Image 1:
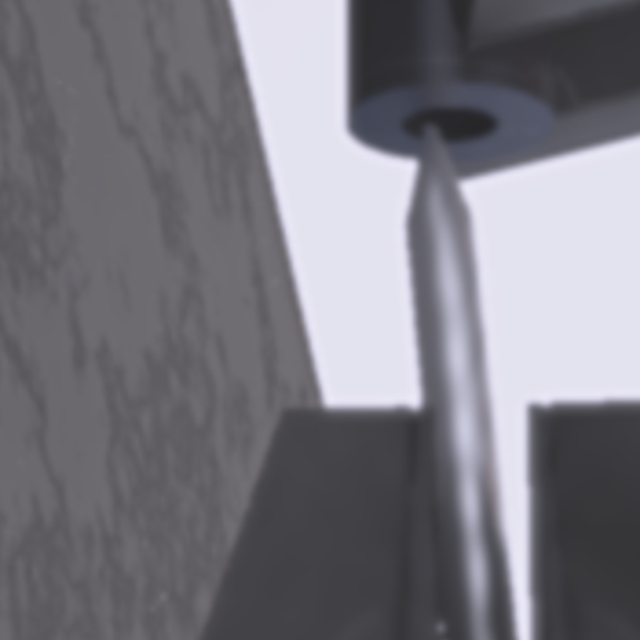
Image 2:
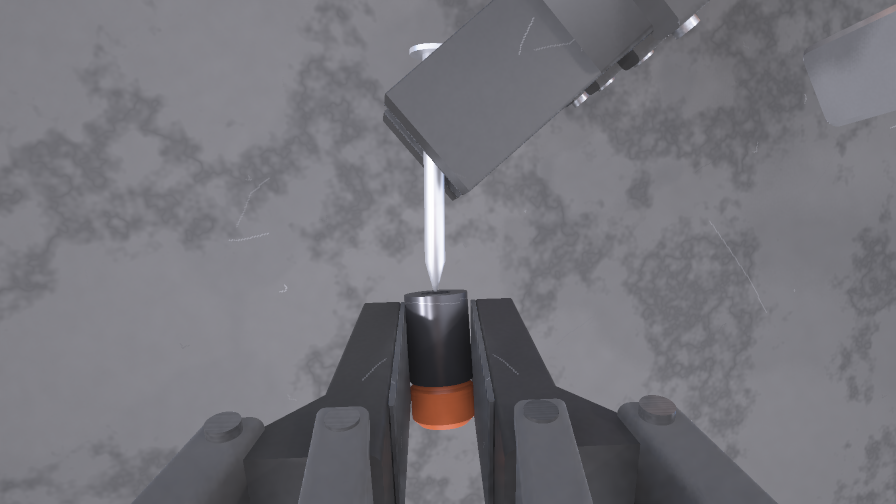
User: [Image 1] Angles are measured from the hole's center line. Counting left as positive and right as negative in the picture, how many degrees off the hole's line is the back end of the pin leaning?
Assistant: -4°

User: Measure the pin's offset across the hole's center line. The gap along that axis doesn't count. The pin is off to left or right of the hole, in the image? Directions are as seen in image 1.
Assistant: Left

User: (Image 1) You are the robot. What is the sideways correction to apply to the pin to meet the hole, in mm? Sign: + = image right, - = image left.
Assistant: +1.3 mm

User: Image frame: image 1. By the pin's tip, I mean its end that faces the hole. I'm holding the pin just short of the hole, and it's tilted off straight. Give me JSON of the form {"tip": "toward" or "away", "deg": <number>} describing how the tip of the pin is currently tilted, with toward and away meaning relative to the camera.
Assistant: {"tip": "away", "deg": 3}
